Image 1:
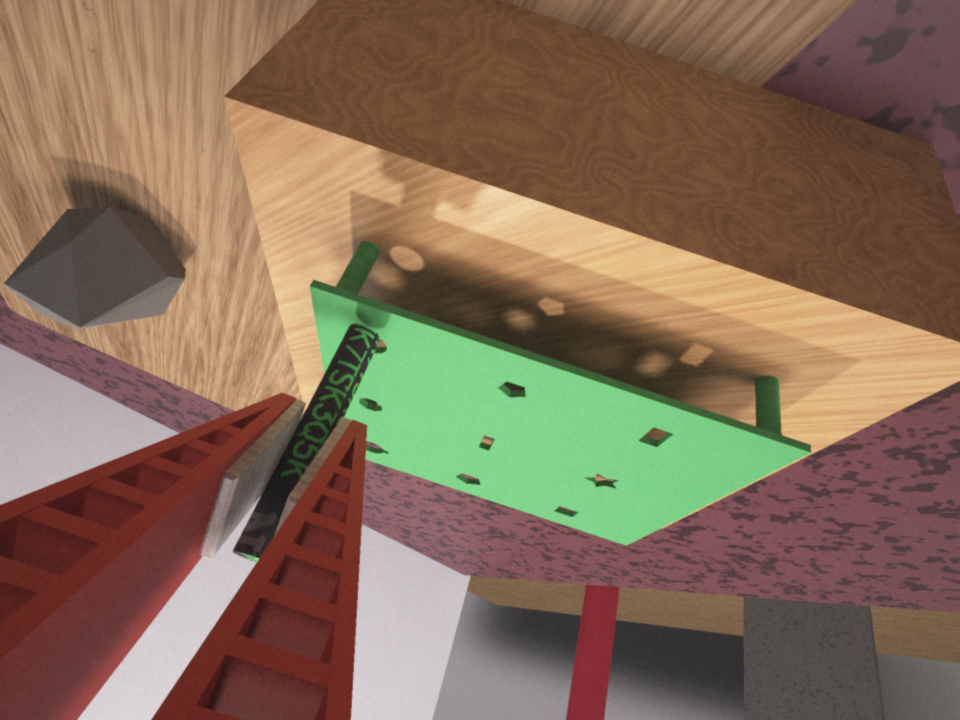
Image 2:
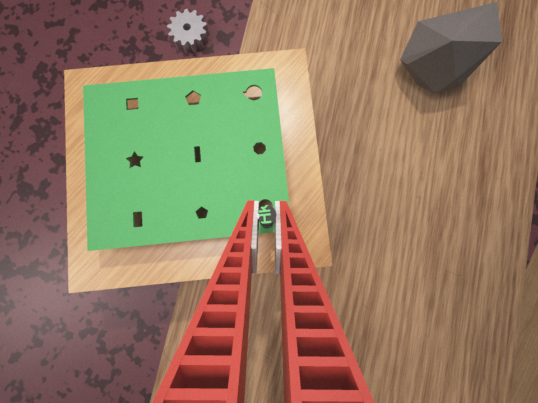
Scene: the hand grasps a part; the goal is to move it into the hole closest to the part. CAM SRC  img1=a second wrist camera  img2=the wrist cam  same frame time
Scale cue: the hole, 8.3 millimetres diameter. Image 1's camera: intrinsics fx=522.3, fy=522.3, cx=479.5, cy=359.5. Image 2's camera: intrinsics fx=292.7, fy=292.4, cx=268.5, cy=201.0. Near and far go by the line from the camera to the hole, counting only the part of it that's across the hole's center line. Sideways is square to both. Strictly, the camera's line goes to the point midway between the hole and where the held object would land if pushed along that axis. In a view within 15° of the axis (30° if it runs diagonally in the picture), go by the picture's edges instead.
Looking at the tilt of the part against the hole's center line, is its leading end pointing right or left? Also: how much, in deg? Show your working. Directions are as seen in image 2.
Leading end at (266, 221)
30 mm back along its center line: (266, 218)
If it were straight, that would be at (266, 218)
The difference has a component of 0.2 px right
At about 2.34 px/mm, that's 0.2 / 2.34 = 0.1 mm
Its back end leans asin(0.1 / 30) = 0° that way
So: 0°
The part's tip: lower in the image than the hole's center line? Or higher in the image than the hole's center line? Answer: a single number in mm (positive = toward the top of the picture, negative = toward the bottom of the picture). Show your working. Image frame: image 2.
Leading end at (266, 221), hole at (265, 206)
Gap along the axis ≈ 3.3 mm
Pushed straight in, it lands at (266, 222)
Its miss has a component of 15.4 px toward the bottom of the picture
Scale that way ≈ 1.84 px/mm
Offset = 15.4 / 1.84 = 8.4 mm
So: -8.4
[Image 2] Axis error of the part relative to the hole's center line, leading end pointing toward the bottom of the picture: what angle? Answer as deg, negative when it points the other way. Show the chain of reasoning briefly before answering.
Leading end at (266, 221)
30 mm back along its center line: (266, 218)
If it were straight, that would be at (266, 218)
The difference has a component of 0.3 px toward the top of the picture
At about 2.33 px/mm, that's 0.3 / 2.33 = 0.1 mm
Its back end leans asin(0.1 / 30) = 0° that way
So: 0
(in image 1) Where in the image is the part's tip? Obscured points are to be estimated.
(364, 334)
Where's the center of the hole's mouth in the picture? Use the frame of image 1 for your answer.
(369, 342)
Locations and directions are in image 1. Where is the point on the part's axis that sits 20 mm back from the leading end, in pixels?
(324, 415)
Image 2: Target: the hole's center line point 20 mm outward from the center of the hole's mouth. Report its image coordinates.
(265, 202)
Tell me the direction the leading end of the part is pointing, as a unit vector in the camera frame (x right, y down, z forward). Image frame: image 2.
[-0.01, 0.12, 0.99]
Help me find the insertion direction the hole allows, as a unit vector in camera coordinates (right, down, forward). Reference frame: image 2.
[-0.01, 0.12, 0.99]
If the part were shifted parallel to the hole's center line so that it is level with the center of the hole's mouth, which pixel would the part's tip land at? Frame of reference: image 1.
(370, 322)
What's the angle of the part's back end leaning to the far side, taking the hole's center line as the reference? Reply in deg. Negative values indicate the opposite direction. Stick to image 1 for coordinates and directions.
0
